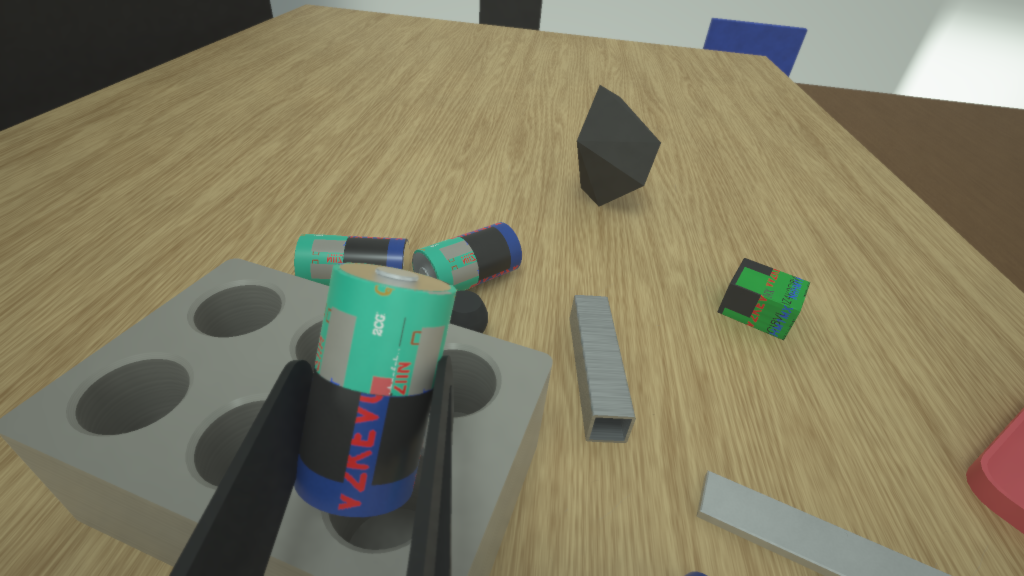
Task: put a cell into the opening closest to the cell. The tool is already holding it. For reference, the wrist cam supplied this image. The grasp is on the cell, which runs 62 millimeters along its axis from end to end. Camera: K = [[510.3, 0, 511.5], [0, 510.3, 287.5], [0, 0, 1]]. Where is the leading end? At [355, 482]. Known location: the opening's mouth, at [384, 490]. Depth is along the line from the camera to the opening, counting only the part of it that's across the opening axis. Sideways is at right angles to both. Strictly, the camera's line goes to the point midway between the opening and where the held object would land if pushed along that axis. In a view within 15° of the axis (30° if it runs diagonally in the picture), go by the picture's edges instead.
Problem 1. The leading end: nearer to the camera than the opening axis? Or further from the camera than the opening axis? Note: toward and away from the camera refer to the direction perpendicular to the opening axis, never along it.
Nearer

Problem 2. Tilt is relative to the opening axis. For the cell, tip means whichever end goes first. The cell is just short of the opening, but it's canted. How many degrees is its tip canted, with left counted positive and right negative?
+18.8°

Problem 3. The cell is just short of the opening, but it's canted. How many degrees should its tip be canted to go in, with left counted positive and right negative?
-18.8°

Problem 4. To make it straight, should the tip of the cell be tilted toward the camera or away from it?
The tip should be tilted 25.6° away from the camera.

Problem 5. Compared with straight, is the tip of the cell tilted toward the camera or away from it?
The tip is tilted 25.6° toward the camera.
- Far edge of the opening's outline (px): [375, 445]
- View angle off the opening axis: 30.6°
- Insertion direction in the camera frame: [-0.08, 0.78, 0.62]
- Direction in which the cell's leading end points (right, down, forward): [-0.23, 0.96, 0.13]
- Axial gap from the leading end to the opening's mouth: 10 mm
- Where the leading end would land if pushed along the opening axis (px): [358, 500]
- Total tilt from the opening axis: 31.4°
